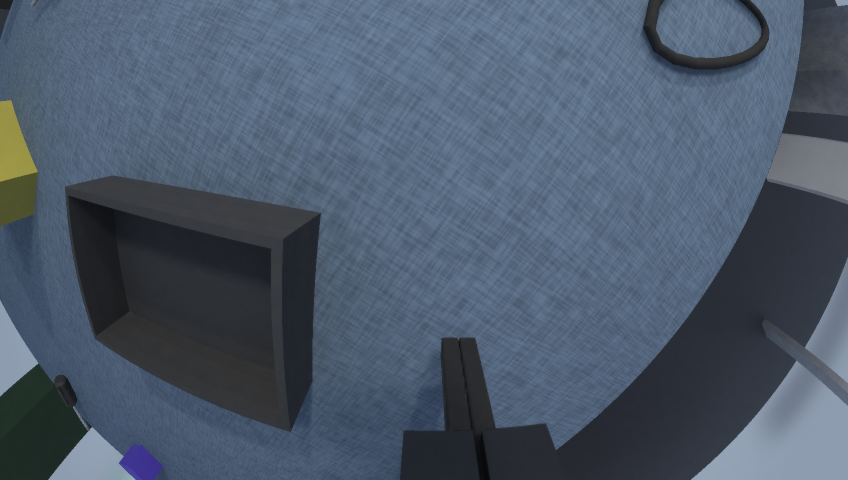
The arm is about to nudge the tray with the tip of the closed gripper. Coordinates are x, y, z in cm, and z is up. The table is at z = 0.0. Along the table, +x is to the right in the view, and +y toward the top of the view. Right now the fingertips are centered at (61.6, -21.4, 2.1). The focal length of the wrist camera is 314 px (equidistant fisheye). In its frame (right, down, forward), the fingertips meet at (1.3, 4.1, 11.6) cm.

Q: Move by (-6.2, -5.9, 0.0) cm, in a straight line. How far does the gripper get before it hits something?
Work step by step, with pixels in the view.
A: Path of the gripper's tip: (457, 346) to (326, 432)
Height above the table: 2.1 cm to 2.1 cm
Nothing is in the way.
Answer: All the way

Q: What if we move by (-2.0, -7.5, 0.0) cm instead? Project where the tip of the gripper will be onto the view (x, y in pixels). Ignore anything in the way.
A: (411, 455)
